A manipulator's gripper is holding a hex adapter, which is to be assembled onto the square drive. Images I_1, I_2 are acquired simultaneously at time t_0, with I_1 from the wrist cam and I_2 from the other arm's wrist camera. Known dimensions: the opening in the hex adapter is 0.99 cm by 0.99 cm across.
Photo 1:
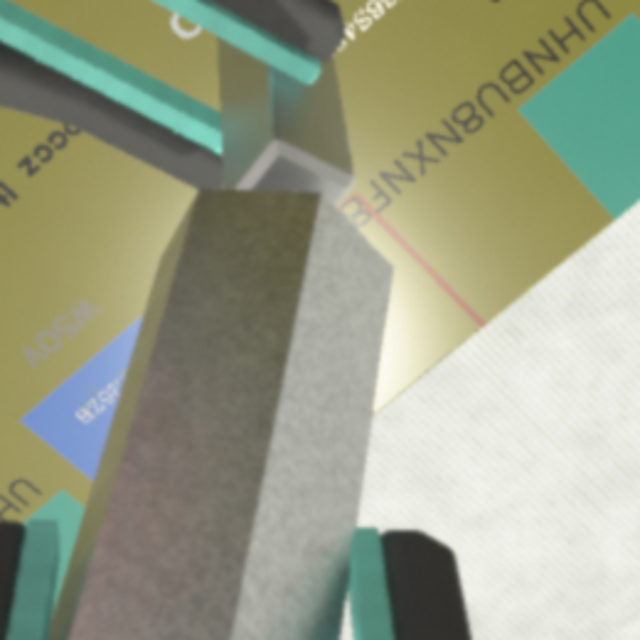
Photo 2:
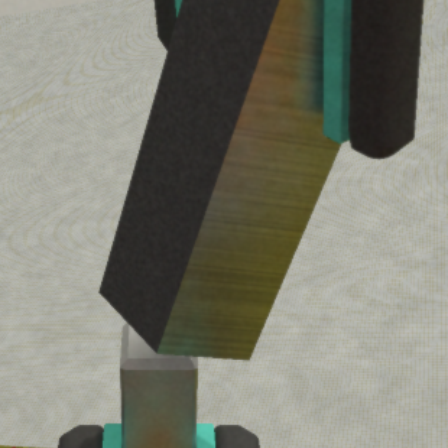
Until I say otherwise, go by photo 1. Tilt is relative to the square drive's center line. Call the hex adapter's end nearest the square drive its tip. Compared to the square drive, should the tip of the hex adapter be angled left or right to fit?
Left.
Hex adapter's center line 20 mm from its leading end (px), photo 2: x=235, y=165
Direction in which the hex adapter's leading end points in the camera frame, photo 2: [-0.25, 0.84, 0.49]

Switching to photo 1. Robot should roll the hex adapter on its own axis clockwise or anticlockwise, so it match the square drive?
clockwise
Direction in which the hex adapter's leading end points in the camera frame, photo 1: [0.21, -0.69, 0.70]

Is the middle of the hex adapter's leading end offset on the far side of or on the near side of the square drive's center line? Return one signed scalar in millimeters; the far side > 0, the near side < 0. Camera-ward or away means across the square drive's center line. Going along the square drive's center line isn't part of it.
2.8

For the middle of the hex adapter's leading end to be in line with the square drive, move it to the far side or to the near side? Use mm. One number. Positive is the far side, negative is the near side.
-2.8
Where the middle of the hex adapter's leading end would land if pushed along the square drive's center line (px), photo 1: x=272, y=223
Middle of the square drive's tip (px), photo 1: x=290, y=198

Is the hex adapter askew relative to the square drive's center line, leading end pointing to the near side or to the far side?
Near side

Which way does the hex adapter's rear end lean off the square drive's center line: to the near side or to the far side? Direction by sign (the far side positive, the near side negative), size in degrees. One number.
8.3
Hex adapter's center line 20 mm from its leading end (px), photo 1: x=234, y=441
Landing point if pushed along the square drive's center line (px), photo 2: x=185, y=338
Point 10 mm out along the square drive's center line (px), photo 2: x=158, y=270

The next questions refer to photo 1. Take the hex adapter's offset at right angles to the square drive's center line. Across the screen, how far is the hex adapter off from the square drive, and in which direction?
1.9 mm to the left

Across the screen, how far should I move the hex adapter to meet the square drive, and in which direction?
1.9 mm to the right
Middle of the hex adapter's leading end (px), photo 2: x=186, y=302
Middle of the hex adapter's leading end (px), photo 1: x=275, y=259
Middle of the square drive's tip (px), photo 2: x=158, y=339
